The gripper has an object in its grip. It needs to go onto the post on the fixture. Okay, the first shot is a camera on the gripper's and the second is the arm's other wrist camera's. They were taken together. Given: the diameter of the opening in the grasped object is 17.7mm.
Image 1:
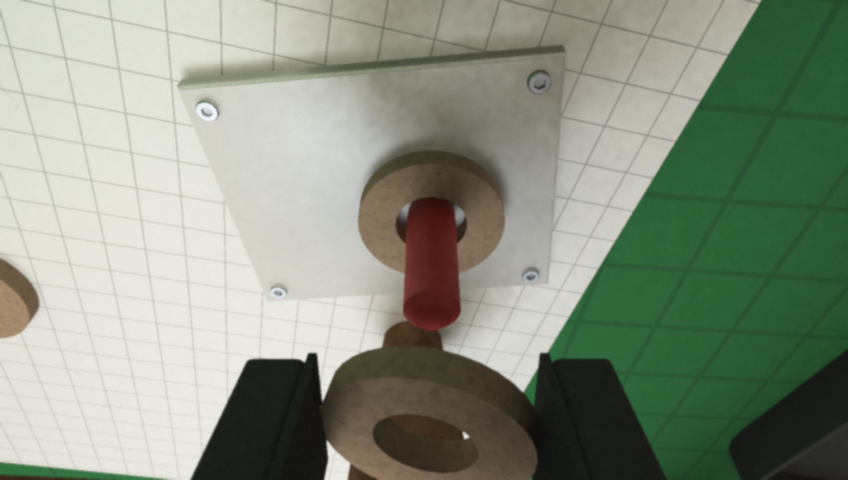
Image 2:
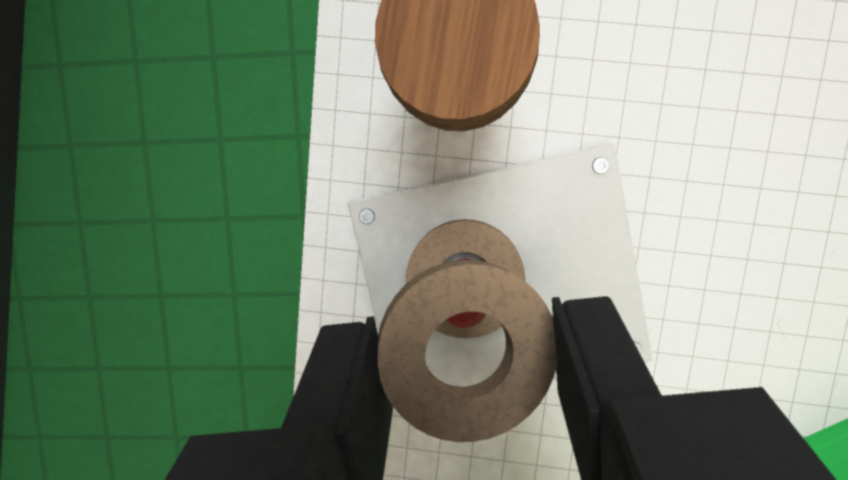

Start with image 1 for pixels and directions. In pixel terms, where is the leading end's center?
(431, 412)

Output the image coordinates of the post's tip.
(431, 317)

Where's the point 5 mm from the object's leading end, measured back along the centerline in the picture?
(425, 439)

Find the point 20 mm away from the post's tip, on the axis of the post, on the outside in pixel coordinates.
(432, 403)

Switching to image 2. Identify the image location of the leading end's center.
(464, 345)

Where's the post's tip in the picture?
(463, 306)

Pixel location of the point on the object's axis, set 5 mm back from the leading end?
(469, 353)

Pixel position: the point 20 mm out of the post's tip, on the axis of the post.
(462, 332)

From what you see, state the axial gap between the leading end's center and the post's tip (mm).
23.0

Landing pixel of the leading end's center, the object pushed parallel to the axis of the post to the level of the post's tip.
(465, 314)

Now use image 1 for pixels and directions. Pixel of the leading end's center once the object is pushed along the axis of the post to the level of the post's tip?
(431, 311)

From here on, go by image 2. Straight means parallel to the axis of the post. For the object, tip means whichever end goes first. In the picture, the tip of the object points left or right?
left

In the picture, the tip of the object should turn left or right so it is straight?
right

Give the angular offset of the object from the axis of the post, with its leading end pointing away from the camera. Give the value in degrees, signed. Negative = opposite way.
2

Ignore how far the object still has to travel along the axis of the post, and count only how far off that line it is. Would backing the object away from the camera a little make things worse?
Yes

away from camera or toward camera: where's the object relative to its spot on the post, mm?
away from camera, 1.9 mm
